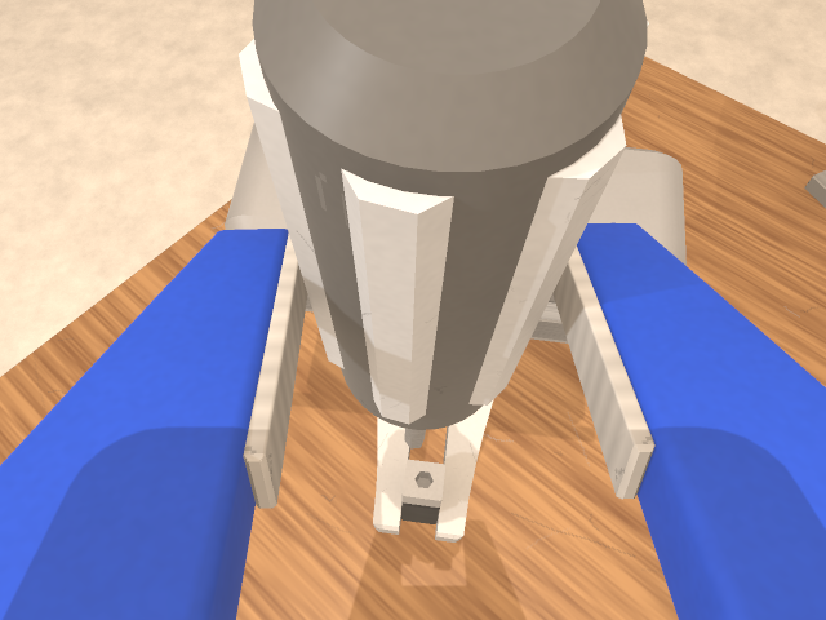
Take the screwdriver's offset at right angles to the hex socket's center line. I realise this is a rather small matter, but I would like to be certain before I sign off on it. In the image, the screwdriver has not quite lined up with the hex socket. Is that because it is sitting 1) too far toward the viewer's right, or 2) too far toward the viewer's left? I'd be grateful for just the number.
2
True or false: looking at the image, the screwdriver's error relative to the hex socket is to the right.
False
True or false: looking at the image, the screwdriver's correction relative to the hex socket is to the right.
True
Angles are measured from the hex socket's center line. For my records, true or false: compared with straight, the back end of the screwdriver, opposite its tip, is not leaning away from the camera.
True
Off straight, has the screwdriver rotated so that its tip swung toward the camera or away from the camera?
Away from the camera
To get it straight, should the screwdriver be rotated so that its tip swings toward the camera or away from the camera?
Toward the camera
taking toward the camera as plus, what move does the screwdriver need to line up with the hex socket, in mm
+1 mm
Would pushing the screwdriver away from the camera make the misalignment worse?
Yes
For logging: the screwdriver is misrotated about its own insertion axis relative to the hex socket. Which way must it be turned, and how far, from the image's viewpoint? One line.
clockwise 14 degrees
